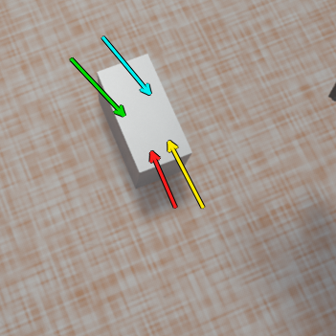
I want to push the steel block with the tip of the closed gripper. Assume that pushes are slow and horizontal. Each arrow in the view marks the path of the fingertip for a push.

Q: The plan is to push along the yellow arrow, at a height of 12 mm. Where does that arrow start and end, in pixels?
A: From (202, 206) to (169, 142)

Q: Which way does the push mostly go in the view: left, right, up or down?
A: up

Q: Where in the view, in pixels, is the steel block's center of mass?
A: (141, 124)

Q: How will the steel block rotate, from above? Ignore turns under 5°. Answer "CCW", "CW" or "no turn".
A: CCW
